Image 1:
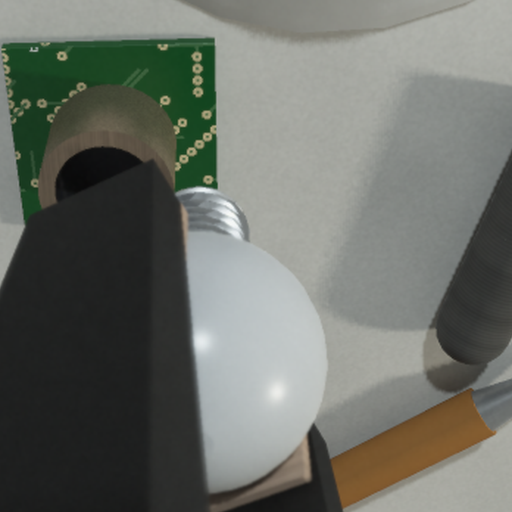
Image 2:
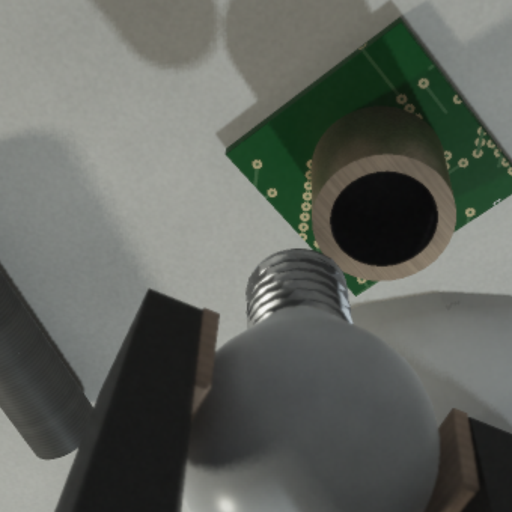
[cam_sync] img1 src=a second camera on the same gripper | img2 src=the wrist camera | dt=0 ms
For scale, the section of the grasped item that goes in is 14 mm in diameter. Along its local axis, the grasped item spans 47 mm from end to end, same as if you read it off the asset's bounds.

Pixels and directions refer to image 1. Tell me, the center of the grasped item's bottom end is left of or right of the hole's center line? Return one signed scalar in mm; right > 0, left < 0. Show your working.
Leading end at x=199, y=229, hole at x=106, y=192
Gap along the axis ≈ 6.8 mm
Pushed straight in, it lands at x=199, y=203
Its miss has a component of 94.4 px right
Scale that way ≈ 6.96 px/mm
Offset = 94.4 / 6.96 = 13.6 mm
So: 13.6

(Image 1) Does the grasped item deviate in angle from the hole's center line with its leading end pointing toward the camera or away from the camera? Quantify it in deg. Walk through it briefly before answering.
If it were straight, the grasped item would be seen about 32° from end-on
It's seen about 29° from end-on
Its rear end leans 32 - 29 = 3° toward the camera, so its leading end points away from the camera
So: Away, 3°

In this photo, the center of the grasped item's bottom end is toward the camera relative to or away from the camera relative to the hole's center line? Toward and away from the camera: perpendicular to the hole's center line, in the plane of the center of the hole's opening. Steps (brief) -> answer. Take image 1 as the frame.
Image 1: leading end at x=199, y=229, hole at x=106, y=192
Image 2: leading end at x=296, y=288, hole at x=384, y=220
Let g be the gap along the axis, d the offset away from image 1's camera, and s the offset to the right in image 1
s ≈ 13.6 mm
In image 1 it looks 3.1 mm out along the axis: 0.5 g + 0.86 d - 0.07 s = 3.1
In image 2 it looks 7.6 mm out along the axis: 0.5 g - 0.79 d + 0.35 s = 7.6
Solving: g = 6.8 mm, d = 0.7 mm
So: Away
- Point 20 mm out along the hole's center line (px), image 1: x=95, y=270
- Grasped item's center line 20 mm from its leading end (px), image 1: x=197, y=307
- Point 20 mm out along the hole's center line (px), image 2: x=393, y=301
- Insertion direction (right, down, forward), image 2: [0.00, -0.61, 0.79]
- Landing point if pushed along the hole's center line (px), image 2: x=297, y=262
